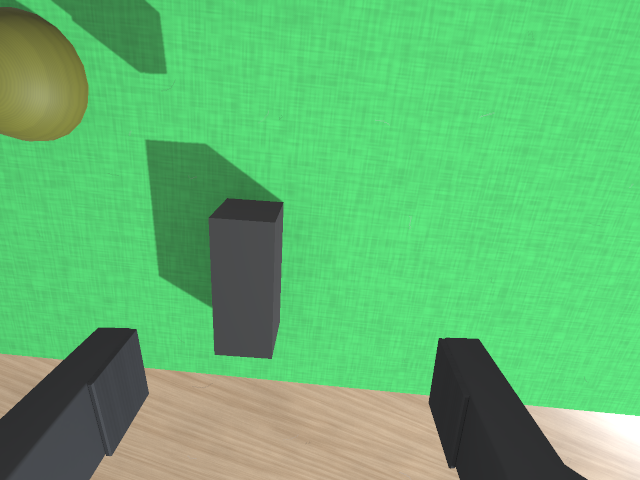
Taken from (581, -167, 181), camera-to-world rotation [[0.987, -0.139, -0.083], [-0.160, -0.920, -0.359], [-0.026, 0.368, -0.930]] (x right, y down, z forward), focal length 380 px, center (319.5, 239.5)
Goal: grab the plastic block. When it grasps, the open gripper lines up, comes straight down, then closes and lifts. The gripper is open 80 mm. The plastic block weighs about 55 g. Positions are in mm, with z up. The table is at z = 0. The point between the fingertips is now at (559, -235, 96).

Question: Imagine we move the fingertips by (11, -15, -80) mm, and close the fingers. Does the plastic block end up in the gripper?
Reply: No.

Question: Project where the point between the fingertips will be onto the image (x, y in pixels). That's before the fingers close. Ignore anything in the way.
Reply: (334, 276)
